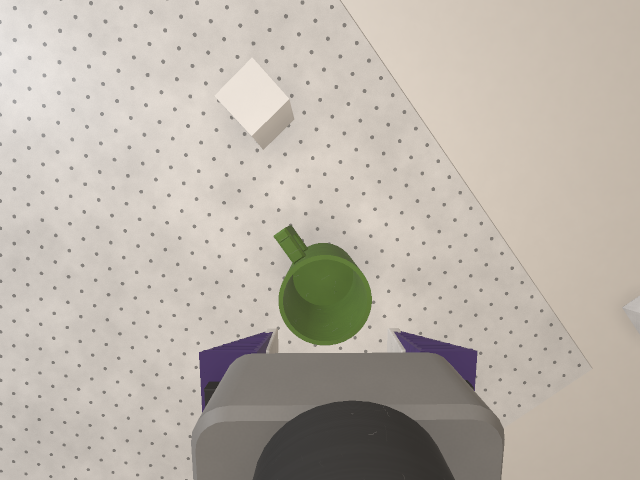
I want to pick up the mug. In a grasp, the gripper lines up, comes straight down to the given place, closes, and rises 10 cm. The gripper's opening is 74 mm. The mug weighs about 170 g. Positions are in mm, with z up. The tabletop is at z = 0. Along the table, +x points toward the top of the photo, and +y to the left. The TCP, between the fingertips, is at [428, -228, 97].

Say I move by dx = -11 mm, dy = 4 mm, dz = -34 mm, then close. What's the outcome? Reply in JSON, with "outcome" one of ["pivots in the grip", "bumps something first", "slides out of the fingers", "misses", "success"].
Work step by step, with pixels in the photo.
Open fingertips: [280, 332] and [370, 331]
Their height above the table: 63 mm
Way in: clear.
The fingers overlap it by 14 mm from their tips.
They meet a corner or a slope.
That's too steep for friction to hold.
Answer: {"outcome": "slides out of the fingers"}
